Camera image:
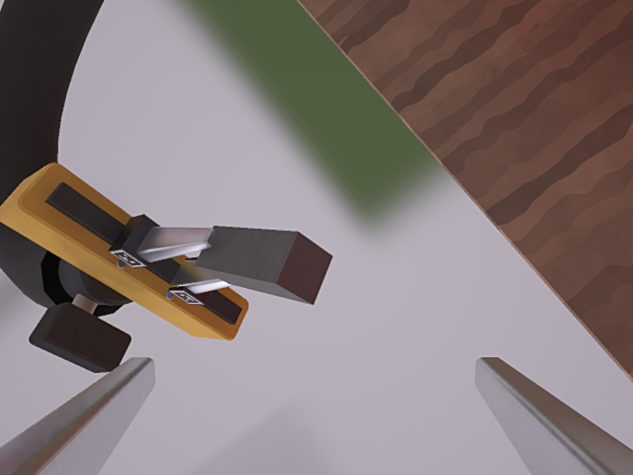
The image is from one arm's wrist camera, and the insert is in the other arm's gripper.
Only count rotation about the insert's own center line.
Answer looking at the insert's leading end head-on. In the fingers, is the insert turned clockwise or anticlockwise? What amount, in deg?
Anticlockwise, 8°
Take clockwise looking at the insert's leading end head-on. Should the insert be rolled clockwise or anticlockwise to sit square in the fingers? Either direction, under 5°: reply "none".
Clockwise
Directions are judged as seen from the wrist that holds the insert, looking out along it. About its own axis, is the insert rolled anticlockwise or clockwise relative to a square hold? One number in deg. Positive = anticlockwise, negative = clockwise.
-8
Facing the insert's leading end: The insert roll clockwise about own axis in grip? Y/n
No
